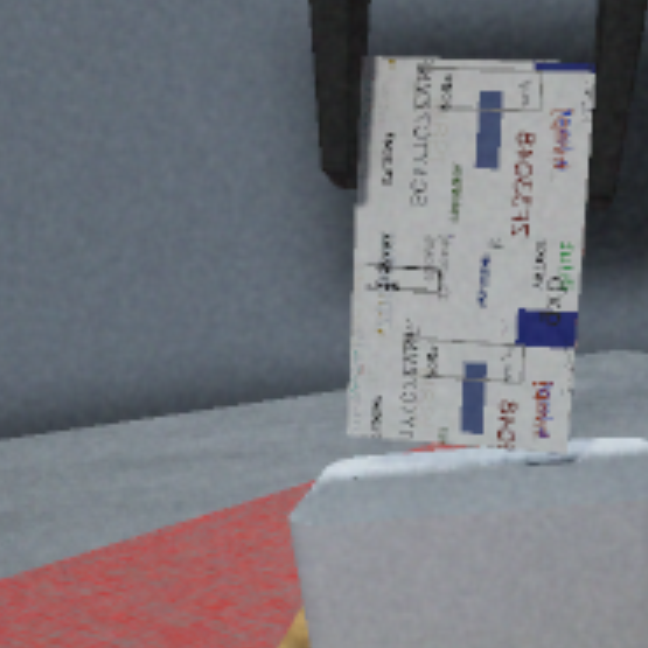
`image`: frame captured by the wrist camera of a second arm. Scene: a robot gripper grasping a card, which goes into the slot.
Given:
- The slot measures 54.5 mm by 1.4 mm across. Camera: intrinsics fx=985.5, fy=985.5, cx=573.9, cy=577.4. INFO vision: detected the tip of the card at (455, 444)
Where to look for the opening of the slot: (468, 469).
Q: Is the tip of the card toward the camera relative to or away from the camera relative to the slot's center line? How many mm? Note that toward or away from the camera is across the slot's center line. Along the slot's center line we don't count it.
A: Unclear from this view: probably between 13.0 mm toward and 3.0 mm away. A closer look or another angle would help.

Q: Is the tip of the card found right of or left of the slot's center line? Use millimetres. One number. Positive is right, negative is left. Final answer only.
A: -2.4

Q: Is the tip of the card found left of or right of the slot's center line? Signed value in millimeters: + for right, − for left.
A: -2.4

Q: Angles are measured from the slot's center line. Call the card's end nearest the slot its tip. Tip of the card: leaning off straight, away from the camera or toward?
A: Toward

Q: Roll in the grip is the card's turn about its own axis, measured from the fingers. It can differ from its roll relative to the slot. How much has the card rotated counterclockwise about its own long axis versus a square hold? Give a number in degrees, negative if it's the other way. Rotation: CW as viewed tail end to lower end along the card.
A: -12

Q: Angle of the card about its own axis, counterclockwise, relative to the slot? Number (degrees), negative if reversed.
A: -12

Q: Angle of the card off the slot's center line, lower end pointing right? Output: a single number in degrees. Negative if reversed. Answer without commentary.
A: -9

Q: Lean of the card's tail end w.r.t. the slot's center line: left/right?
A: right

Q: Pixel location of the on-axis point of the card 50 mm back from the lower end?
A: (468, 227)

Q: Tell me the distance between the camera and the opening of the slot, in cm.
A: 24.2 cm

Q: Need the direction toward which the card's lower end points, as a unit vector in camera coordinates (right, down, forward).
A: [-0.08, 0.98, 0.16]

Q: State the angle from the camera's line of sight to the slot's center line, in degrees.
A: 77°

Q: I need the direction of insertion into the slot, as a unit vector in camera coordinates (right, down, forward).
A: [0.07, 0.94, 0.34]

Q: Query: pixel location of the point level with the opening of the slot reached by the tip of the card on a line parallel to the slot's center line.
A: (458, 471)

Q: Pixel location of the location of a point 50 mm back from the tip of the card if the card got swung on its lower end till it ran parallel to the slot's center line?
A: (431, 223)
